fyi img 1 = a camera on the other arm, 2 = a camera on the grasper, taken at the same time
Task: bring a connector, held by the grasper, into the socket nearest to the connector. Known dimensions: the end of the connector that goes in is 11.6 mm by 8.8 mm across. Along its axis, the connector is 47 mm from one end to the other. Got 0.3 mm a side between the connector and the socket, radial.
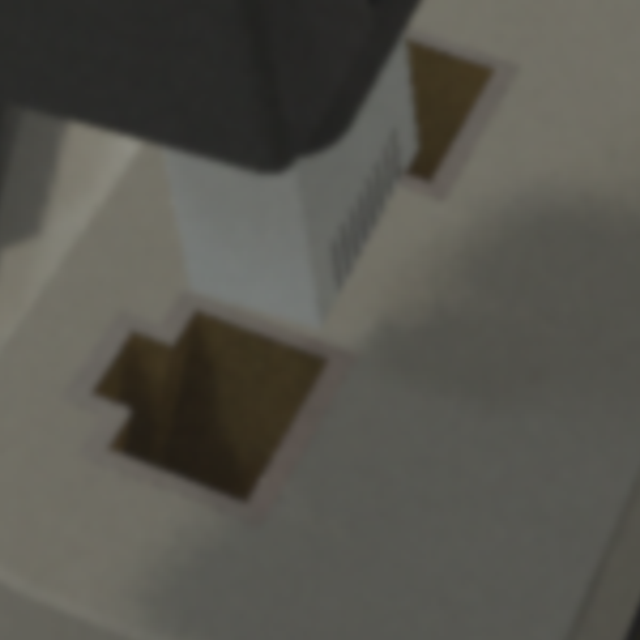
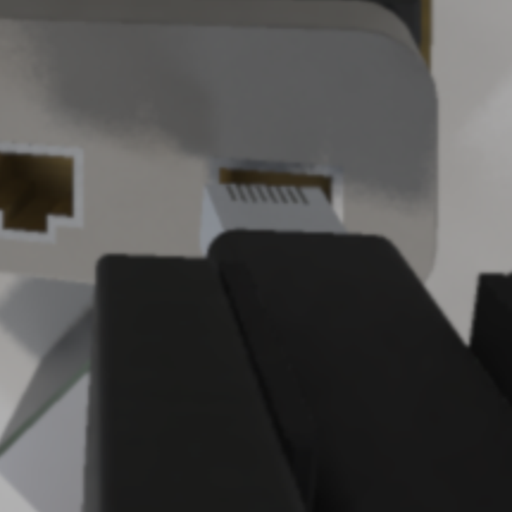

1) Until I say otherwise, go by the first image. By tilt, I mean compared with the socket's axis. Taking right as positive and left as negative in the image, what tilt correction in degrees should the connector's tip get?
-14°

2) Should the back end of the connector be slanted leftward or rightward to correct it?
It should be slanted rightward.

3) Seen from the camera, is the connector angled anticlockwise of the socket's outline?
No

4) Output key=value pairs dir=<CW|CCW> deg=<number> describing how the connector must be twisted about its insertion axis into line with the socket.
dir=CCW deg=4

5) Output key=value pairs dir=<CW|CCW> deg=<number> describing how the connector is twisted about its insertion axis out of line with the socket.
dir=CW deg=4

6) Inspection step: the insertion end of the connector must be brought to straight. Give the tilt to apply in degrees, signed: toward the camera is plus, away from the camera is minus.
15°

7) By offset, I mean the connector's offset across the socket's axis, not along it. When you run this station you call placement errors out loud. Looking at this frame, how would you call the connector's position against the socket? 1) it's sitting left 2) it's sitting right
2

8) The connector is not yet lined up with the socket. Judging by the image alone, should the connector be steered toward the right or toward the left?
Toward the left
